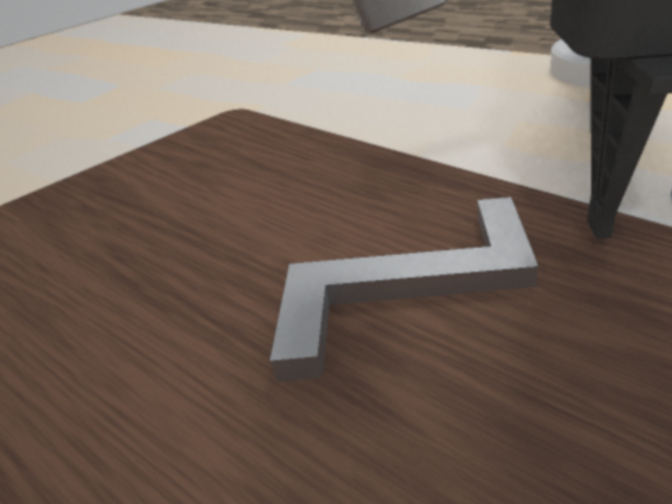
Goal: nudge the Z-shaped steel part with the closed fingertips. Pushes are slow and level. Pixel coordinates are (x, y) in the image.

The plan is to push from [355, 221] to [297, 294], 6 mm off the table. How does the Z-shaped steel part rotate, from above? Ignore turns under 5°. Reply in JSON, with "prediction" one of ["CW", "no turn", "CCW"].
{"prediction": "CCW"}
